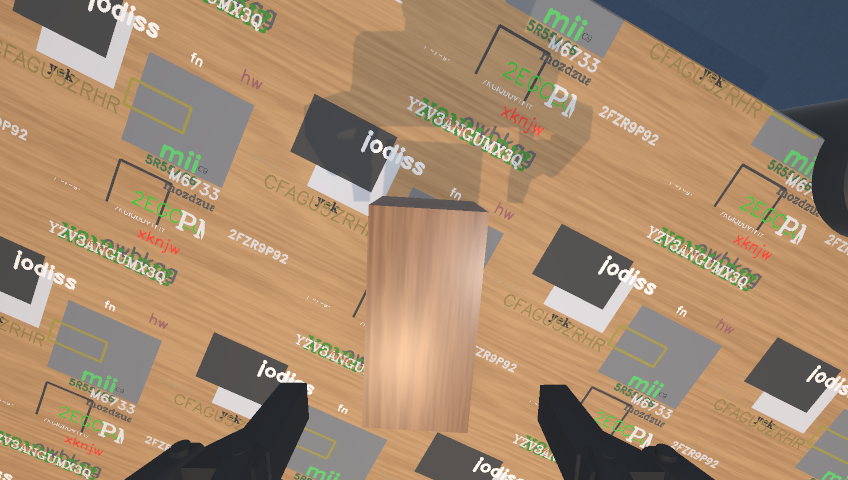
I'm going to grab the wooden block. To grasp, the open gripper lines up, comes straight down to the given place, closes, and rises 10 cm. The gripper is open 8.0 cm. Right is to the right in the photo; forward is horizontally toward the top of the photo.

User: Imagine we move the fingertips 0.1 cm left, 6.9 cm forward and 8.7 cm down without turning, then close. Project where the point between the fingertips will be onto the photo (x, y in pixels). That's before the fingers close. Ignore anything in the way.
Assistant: (422, 188)

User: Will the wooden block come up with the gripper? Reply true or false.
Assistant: false

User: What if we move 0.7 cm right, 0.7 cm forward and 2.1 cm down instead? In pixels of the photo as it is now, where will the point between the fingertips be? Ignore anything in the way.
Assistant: (441, 353)

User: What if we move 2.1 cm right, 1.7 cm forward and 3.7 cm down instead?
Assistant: (471, 314)
